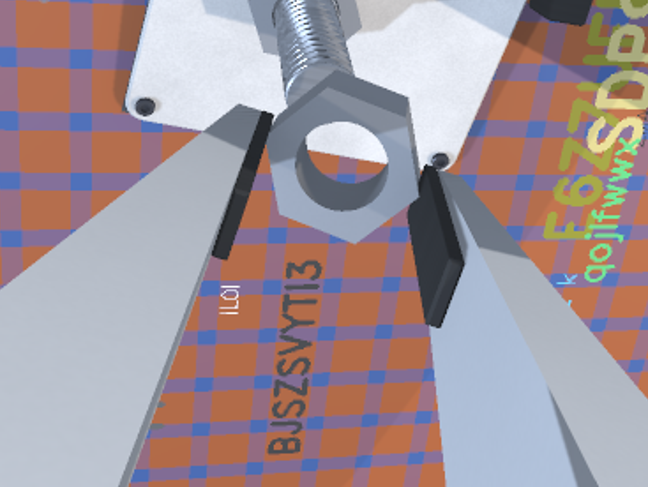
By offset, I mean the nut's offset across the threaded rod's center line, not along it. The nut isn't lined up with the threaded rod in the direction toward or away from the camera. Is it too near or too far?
Too far
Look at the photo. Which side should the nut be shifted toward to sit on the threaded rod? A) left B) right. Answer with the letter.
A
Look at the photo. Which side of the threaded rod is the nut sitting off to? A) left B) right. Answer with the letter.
B
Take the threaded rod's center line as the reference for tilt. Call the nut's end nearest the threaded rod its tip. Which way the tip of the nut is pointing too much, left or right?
It points too much to the right.
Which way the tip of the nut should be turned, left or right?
It should be turned to the left.
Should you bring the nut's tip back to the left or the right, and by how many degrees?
The left, 10°
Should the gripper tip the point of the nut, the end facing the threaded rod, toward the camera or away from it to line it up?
Toward the camera
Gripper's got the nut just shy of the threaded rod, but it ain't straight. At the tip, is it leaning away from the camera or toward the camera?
Away
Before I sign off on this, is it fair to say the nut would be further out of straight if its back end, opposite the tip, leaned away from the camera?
No
